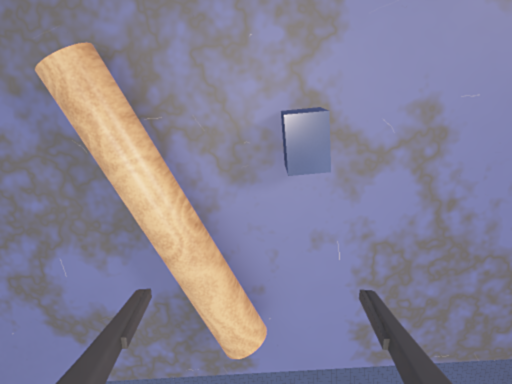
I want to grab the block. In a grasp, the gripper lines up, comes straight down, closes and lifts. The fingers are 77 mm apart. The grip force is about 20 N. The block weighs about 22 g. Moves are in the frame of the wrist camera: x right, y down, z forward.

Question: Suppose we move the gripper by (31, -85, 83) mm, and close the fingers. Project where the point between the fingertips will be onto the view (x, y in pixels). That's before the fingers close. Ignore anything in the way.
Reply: (306, 114)

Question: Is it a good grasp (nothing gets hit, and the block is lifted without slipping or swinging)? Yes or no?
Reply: Yes
